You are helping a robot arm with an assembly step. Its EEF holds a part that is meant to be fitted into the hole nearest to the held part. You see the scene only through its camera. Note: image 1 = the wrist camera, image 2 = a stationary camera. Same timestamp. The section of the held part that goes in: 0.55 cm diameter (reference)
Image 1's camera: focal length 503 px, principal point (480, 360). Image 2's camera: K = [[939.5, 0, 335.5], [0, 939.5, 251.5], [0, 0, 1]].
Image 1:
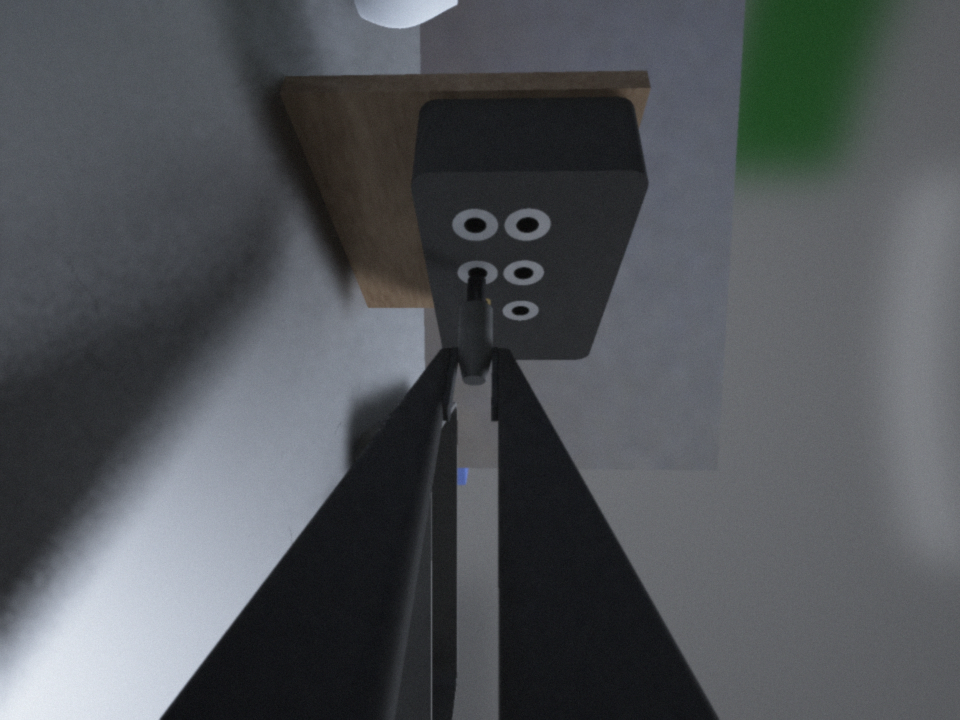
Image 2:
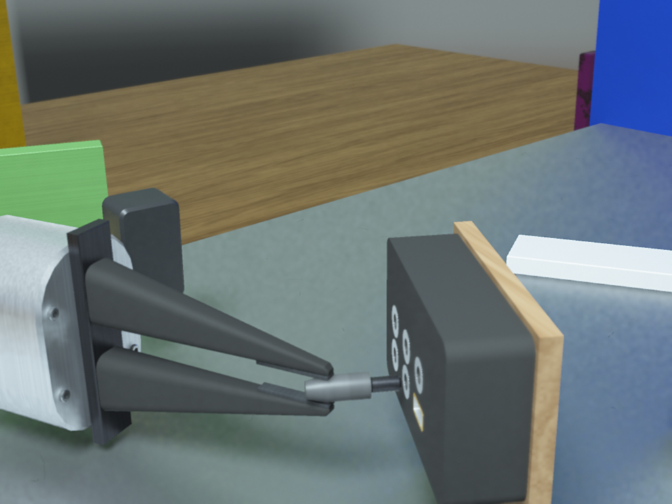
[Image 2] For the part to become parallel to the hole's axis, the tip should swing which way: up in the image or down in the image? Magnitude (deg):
0.1 deg up
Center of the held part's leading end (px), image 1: (476, 278)
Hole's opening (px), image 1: (477, 273)
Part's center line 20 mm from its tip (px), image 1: (475, 337)
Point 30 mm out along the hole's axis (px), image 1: (475, 363)
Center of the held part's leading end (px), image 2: (400, 382)
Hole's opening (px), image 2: (405, 381)
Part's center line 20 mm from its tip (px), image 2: (343, 387)
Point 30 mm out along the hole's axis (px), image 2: (320, 388)
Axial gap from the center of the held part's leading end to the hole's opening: 0.0019 m
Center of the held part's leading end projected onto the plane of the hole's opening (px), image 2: (405, 382)
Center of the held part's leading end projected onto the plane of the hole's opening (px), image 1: (477, 273)
